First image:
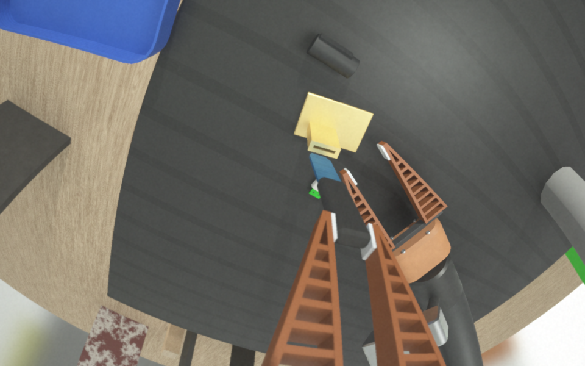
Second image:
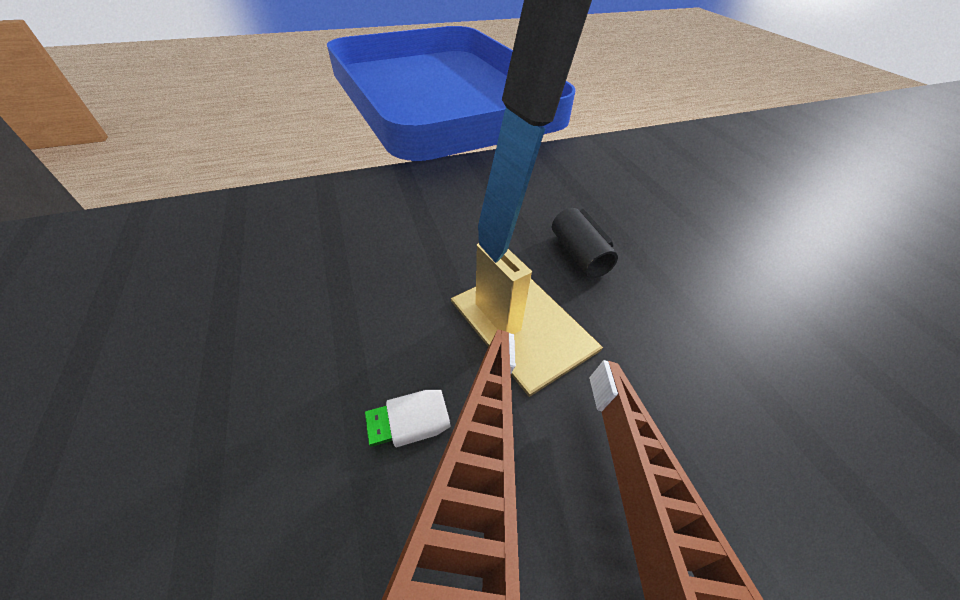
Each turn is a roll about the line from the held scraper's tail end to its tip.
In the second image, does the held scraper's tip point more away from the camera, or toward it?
Away
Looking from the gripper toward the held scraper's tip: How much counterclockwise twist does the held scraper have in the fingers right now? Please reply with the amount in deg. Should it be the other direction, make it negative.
0
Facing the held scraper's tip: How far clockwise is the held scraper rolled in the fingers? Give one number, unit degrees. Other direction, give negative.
0
